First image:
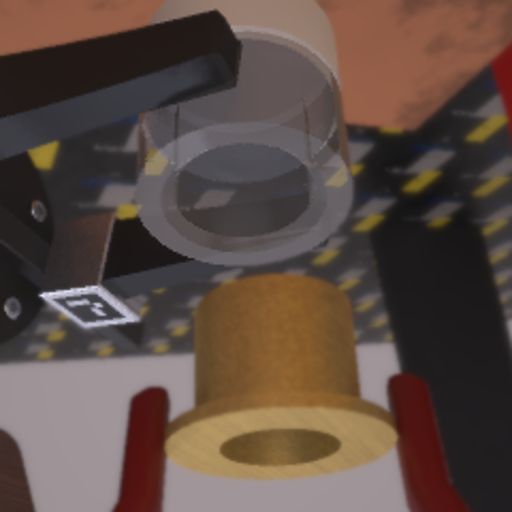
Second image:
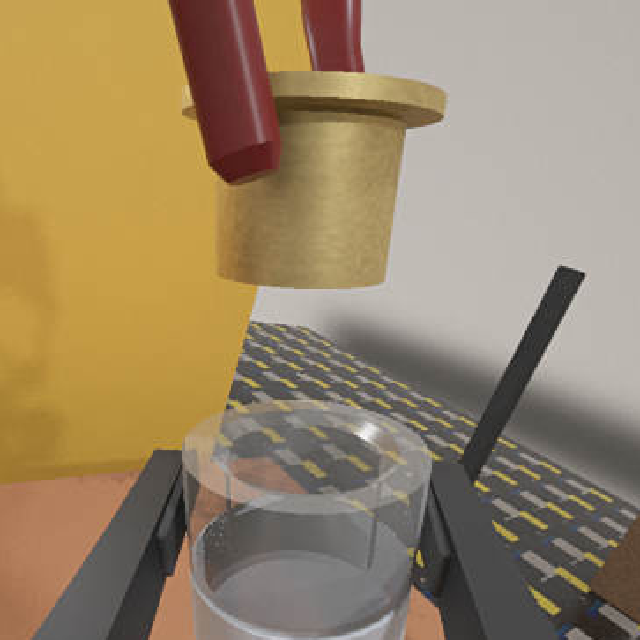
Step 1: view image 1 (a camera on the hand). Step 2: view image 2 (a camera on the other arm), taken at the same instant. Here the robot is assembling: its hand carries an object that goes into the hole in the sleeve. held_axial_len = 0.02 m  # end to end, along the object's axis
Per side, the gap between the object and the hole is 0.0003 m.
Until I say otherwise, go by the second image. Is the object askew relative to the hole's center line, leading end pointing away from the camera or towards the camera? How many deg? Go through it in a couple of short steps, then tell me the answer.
If it were straight, the object would be seen about 83° from end-on
It's seen about 82° from end-on
Its rear end leans 83 - 82 = 1° towards the camera, so its leading end points away from the camera
Answer: 1° away
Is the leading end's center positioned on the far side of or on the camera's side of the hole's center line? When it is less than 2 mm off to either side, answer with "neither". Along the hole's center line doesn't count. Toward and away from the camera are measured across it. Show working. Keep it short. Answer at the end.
The second image: leading end at (299, 274), hole at (303, 444)
The first image: leading end at (272, 315), hole at (244, 203)
Let g be the gap along the axis, d the offset away from the second image's camera, and s the offset to the right in the second image
s ≈ -1.6 mm
In the second image it looks 23.2 mm out along the axis: 0.9 g + 0.44 d + 0.01 s = 23.2
In the first image it looks 3.6 mm across the axis (right is positive): 0.91 d + 0.41 s = 3.6
Solving: g = 23.5 mm, d = 4.7 mm
Answer: far side
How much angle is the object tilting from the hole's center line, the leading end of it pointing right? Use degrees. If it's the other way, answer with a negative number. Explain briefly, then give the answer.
Leading end at (299, 274)
20 mm back along its center line: (310, 102)
If it were straight, that would be at (304, 102)
The difference has a component of 5.8 px right
At about 8.35 px/mm, that's 5.8 / 8.35 = 0.7 mm
Its rear end leans asin(0.7 / 20) = 2° that way, so its leading end points left
Answer: -2
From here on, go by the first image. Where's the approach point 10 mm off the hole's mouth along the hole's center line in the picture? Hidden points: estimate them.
(245, 253)
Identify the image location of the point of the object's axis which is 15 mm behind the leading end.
(278, 411)
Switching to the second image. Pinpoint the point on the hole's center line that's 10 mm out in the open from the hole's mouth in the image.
(306, 380)
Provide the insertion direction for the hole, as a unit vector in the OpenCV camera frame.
[0.00, 0.91, 0.41]
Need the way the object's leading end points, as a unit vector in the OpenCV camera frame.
[-0.03, 0.91, 0.42]
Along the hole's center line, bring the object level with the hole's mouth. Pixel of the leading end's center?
(293, 430)
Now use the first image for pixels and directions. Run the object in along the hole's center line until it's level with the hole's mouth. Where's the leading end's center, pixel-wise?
(265, 189)
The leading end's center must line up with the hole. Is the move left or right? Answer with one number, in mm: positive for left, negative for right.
3.7
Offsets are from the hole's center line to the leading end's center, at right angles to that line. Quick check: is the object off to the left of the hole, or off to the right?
It's off to the right.
